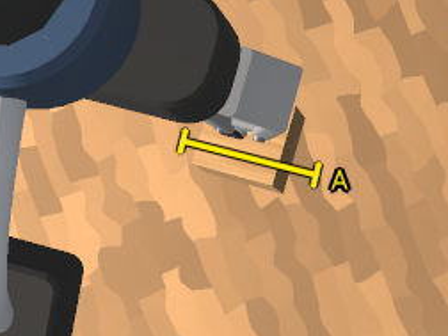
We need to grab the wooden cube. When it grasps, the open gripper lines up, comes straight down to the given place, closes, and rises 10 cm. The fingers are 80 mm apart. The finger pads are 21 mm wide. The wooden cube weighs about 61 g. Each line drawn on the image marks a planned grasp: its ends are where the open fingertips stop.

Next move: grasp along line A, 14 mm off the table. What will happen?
It's held firmly, and lifts cleanly.
